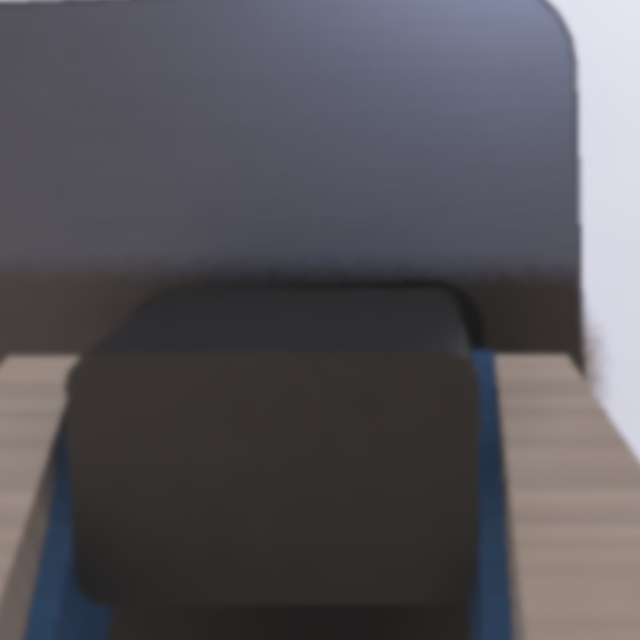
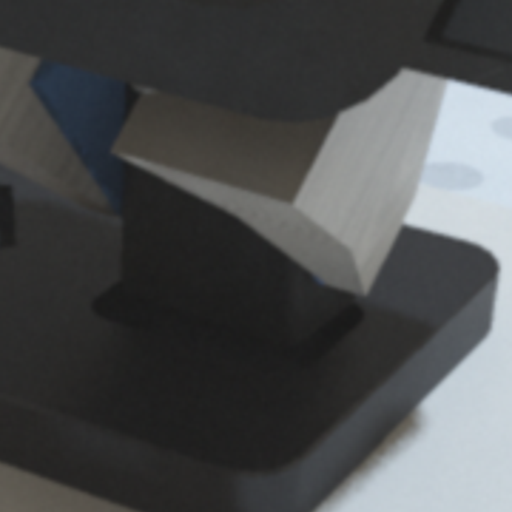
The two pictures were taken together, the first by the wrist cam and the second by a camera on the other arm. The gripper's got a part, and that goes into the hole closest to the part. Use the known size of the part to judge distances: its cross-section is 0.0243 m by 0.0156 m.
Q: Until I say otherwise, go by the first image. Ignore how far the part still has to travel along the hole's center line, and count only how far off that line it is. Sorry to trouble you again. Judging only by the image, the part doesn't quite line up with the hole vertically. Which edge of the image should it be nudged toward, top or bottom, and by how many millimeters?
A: Bottom, 2.2 mm

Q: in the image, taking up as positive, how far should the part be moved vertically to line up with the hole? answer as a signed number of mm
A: -2.2 mm

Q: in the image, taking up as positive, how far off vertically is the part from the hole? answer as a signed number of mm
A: +2.2 mm

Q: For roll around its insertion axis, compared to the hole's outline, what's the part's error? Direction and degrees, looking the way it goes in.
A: Clockwise 3°

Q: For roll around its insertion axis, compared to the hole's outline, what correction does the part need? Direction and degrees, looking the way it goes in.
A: Counterclockwise 3°
